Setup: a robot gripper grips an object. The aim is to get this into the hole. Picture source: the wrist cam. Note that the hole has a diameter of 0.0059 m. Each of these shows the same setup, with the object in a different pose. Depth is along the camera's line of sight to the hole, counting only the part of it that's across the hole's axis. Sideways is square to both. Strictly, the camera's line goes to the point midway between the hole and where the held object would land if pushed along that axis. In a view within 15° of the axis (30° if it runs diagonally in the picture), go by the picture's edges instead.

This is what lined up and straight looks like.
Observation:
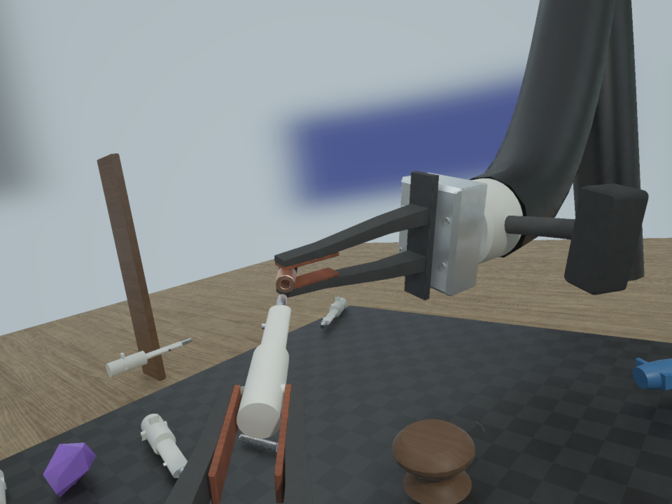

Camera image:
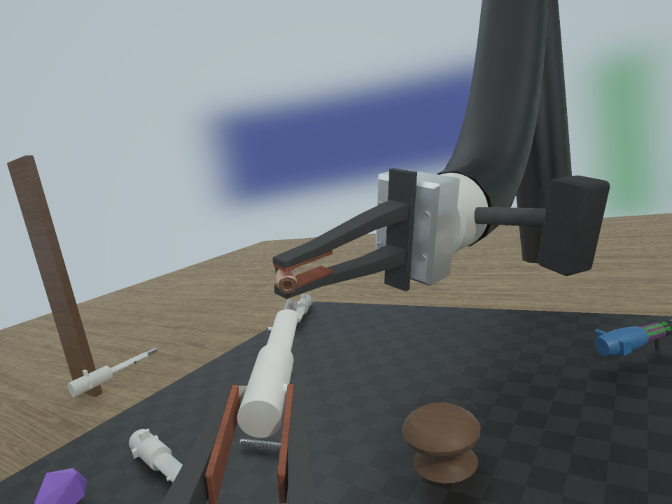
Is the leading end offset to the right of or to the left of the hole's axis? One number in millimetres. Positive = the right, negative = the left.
0

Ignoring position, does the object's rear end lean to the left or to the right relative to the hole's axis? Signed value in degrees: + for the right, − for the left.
-11
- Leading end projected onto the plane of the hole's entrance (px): (287, 288)

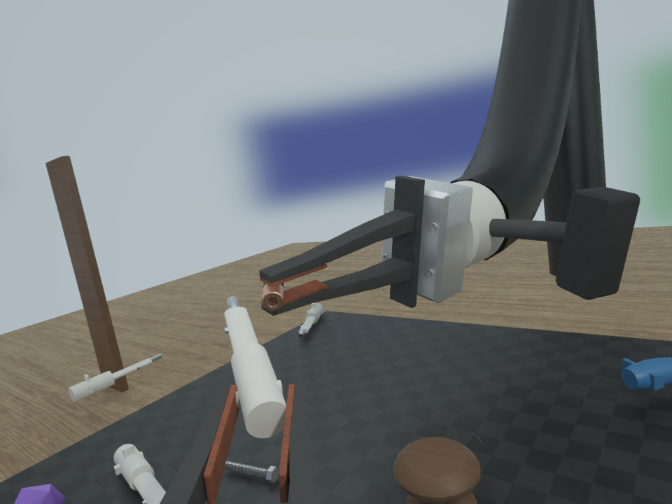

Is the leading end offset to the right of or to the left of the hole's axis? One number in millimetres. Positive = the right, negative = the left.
-21

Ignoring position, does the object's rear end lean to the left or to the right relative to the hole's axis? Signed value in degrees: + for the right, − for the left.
+13
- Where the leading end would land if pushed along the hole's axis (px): (232, 299)

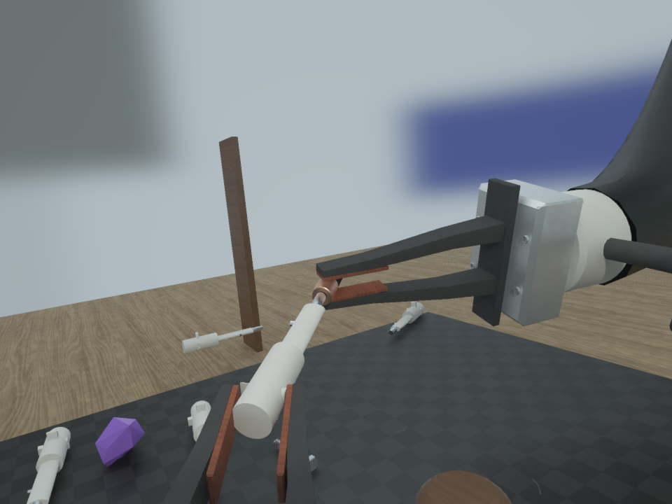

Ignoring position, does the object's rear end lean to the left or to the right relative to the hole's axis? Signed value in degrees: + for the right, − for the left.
0
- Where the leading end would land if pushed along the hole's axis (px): (322, 294)

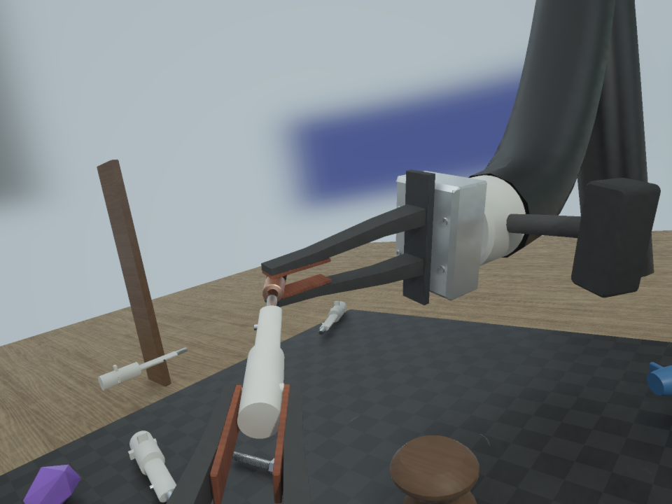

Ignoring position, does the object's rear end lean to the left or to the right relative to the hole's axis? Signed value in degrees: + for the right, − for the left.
+3
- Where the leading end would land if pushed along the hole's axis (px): (272, 297)
